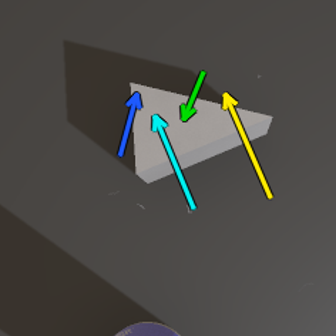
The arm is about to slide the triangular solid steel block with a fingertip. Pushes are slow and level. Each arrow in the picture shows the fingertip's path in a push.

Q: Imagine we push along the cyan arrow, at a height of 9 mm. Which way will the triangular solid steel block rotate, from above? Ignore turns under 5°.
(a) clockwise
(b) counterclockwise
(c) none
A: a
